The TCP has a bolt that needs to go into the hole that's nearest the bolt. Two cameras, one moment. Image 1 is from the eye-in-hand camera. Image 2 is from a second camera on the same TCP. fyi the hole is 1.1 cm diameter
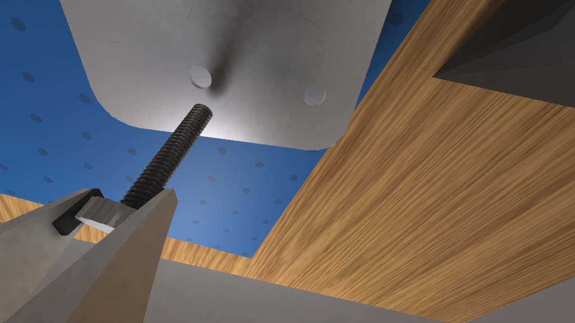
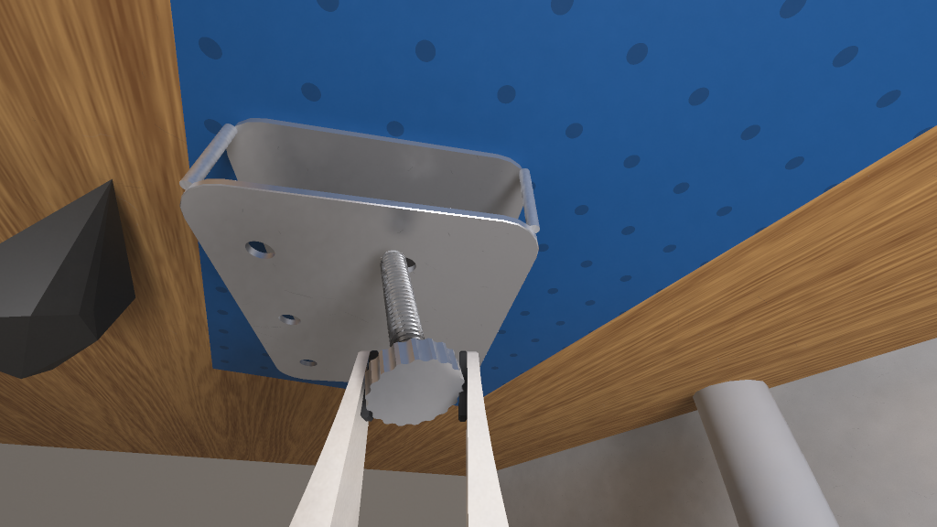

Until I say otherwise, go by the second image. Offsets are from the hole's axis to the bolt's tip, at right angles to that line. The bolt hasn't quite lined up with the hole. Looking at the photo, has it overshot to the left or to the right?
It has overshot to the left.

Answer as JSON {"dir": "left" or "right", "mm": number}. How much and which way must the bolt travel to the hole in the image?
{"dir": "right", "mm": 4.3}

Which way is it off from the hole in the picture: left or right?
Left

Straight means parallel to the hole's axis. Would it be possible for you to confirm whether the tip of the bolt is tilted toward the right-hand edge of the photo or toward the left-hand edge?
It is tilted toward the left-hand edge.

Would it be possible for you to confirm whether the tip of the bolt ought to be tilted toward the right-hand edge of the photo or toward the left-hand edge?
It ought to be tilted toward the right-hand edge.

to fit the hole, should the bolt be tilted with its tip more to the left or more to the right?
right

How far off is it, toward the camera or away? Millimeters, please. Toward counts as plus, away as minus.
+13.0 mm

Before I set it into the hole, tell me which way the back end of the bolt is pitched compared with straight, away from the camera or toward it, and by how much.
Toward the camera by 21.4°

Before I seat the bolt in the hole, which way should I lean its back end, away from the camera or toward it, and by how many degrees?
Away from the camera, by 21.4 degrees.
